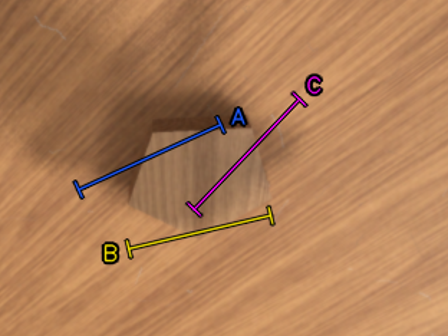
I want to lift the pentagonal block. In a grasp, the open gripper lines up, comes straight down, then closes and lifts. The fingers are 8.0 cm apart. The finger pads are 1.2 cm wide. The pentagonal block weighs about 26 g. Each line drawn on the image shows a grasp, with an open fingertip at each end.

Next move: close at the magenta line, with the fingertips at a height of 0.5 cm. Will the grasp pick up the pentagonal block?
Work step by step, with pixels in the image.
Open fingertips: (194, 209) and (299, 99)
Way in: a finger hits the pentagonal block at (185, 218).
Answer: No
